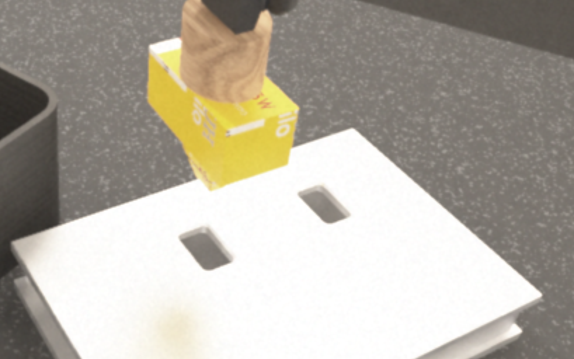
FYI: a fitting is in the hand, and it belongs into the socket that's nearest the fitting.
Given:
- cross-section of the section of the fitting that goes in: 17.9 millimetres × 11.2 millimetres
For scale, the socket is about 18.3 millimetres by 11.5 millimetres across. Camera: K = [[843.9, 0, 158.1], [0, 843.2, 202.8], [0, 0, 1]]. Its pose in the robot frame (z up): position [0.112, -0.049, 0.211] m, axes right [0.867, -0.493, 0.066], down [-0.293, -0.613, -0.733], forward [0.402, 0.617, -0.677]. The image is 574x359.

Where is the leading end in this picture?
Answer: [210, 180]
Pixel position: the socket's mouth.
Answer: [206, 246]
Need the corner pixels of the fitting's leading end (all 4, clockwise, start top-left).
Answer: [194, 174], [211, 169], [226, 187], [209, 192]
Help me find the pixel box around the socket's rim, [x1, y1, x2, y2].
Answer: [175, 222, 237, 271]
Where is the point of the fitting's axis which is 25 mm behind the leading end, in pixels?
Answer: [217, 111]
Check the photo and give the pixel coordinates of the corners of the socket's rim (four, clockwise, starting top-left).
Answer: [175, 233], [206, 222], [237, 259], [205, 271]
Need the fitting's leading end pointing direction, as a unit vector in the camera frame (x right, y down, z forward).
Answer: [-0.03, 0.73, 0.68]
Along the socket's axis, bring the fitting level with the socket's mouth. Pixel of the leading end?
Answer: [200, 247]
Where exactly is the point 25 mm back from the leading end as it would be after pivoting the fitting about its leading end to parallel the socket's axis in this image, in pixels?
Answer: [220, 111]
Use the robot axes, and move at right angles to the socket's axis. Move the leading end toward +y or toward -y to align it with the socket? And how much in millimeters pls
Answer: -y, 0.1 mm
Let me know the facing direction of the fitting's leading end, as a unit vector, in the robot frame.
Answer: [0.03, -0.01, -1.00]
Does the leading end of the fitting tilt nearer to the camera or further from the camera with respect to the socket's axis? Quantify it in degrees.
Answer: further, 1°
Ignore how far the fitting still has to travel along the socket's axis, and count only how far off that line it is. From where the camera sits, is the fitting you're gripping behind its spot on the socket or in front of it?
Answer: In front
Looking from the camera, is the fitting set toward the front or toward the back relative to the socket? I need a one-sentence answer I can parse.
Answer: It is set toward the front.
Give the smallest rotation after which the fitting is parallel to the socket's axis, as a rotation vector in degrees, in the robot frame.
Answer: [1, 2, 0]
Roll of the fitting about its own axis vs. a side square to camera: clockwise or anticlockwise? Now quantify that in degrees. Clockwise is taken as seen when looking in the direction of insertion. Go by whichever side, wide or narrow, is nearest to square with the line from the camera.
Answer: anticlockwise, 34°
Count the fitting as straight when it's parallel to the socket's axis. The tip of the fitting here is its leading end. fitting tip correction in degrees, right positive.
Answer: -2
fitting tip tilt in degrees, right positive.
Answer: 2
